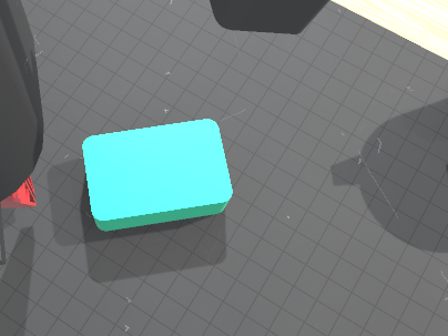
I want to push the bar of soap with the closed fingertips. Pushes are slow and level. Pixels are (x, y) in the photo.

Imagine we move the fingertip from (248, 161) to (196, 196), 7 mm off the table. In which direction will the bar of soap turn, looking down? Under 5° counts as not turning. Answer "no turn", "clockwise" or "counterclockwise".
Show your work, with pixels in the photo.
In the photo, it goes mostly left.
The center of mass is at (155, 175).
The push's line passes below the center of mass.
Pushing left, below the center of mass, turns it clockwise.
Answer: clockwise
